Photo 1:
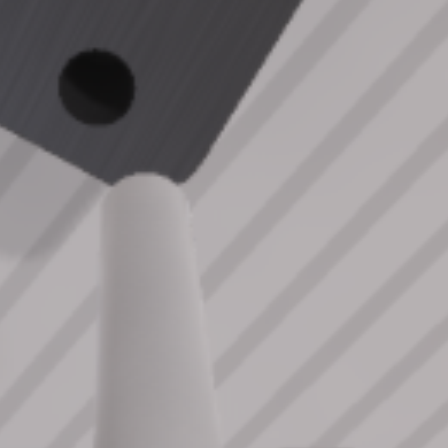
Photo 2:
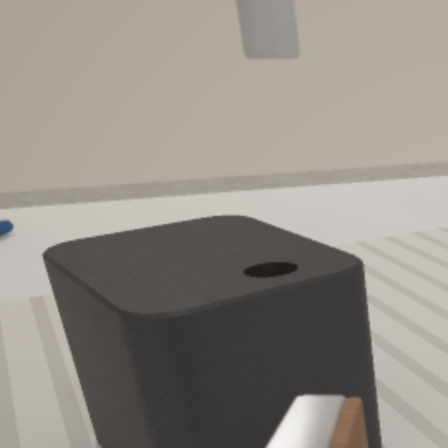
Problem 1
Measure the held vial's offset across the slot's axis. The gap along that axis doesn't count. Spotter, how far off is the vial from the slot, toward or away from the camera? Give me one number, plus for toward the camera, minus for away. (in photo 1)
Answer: -2.4 mm

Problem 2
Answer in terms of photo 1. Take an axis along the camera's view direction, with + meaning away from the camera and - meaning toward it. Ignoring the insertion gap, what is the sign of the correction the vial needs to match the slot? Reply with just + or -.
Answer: -

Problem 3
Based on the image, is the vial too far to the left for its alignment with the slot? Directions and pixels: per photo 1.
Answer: No
